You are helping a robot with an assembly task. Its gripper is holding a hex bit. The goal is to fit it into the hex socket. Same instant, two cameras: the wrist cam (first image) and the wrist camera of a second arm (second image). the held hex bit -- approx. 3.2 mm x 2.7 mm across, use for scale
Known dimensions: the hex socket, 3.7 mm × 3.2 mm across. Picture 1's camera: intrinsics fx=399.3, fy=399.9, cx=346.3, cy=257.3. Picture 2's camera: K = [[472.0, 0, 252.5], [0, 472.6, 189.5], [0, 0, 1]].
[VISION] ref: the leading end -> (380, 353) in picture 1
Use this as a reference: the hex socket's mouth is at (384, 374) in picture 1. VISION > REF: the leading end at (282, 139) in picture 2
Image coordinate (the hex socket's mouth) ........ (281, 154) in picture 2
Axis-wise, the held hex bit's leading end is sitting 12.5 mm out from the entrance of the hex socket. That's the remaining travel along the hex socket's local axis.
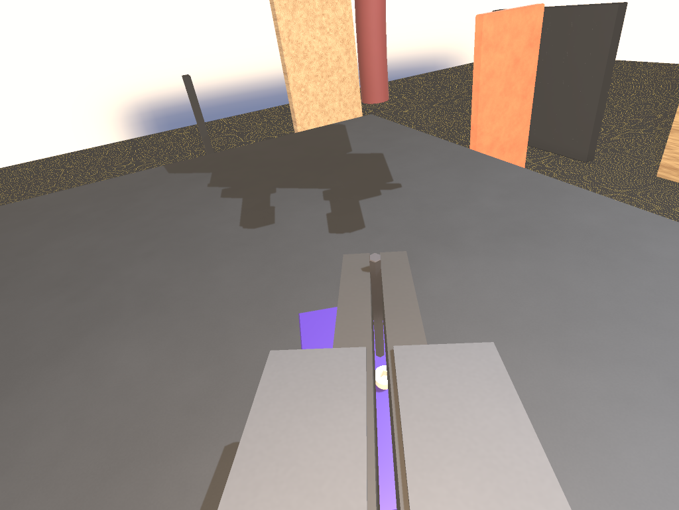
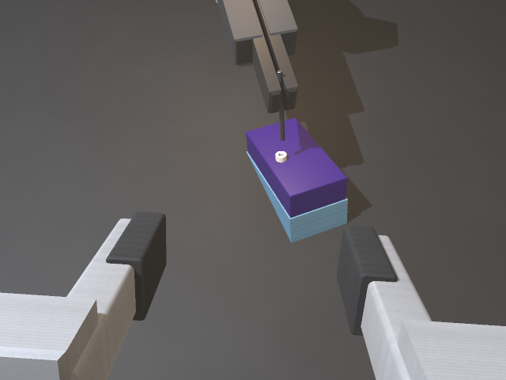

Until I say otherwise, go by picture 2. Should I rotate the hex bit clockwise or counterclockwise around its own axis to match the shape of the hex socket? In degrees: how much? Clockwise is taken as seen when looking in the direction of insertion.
Hard to tell from this view: somewhere between 5 deg counterclockwise and 33 deg counterclockwise. I'd look again from closer, or from another side.
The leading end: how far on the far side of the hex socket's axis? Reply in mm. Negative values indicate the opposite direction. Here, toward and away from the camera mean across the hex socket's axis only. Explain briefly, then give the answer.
Picture 2: leading end at (282, 139), hex socket at (281, 154)
Picture 1: leading end at (380, 353), hex socket at (384, 374)
Let g be the gap along the axis, d the offset away from picture 2's camera, and s the offset to the right in picture 2
s ≈ 1.5 mm
In picture 2 it looks 9.0 mm out along the axis: 0.79 g + 0.62 d = 9.0
In picture 1 it looks 6.8 mm out along the axis: 0.43 g - 0.88 d + 0.2 s = 6.8
Solving: g = 12.4 mm, d = -1.3 mm
Final answer: -1.3
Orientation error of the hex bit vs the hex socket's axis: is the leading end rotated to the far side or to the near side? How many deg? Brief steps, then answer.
Leading end at (282, 139)
30 mm back along its center line: (280, 98)
If it were straight, that would be at (280, 98)
The difference has a component of 0.0 px to the far side
At about 0.91 px/mm, that's 0.0 / 0.91 = 0.0 mm
Its tail end leans asin(0.0 / 30) = 0° that way
Final answer: 0 deg
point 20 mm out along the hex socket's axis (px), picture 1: (383, 346)
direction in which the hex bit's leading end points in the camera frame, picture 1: [0.09, 0.67, 0.74]
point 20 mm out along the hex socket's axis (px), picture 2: (279, 128)
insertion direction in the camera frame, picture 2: [0.08, 0.74, 0.67]
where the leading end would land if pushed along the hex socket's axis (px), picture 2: (283, 155)
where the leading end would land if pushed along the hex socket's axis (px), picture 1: (380, 370)
